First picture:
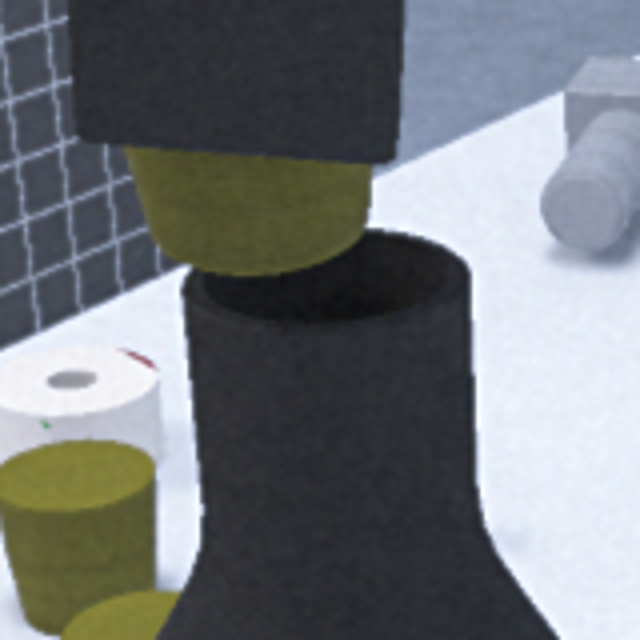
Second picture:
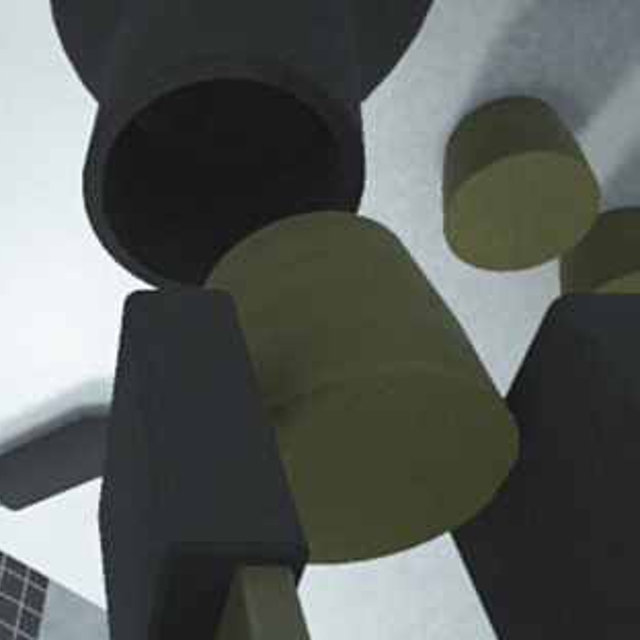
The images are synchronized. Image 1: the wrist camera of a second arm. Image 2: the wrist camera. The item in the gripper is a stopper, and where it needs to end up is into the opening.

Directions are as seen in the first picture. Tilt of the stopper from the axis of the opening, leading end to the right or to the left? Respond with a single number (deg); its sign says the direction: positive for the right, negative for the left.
2
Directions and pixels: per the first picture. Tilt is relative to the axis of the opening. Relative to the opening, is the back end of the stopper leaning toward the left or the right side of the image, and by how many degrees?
Toward the left side, 2 degrees
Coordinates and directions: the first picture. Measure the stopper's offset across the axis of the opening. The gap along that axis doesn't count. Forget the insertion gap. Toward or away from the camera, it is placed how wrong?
Too much toward the camera
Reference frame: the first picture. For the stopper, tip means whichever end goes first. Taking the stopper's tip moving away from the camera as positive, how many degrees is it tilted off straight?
11°
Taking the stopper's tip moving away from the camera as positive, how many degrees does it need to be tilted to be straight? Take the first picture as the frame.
-11°
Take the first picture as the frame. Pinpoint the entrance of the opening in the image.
(326, 275)
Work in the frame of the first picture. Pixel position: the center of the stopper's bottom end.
(260, 216)
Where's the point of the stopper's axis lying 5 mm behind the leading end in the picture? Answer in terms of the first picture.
(254, 166)
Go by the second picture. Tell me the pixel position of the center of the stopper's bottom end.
(303, 299)
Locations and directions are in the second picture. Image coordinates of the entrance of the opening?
(218, 192)
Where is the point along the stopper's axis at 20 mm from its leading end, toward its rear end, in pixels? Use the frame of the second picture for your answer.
(351, 457)
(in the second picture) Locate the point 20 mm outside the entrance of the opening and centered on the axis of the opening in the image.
(207, 323)
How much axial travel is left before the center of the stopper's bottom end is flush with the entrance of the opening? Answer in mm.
9 mm
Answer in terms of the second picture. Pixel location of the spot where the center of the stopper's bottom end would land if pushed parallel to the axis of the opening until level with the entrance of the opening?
(302, 241)
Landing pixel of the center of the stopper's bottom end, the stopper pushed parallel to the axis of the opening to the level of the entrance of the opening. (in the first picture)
(267, 313)
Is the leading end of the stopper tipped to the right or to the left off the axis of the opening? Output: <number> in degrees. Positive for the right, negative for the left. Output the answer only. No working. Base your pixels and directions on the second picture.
-11
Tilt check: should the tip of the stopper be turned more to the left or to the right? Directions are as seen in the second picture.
right
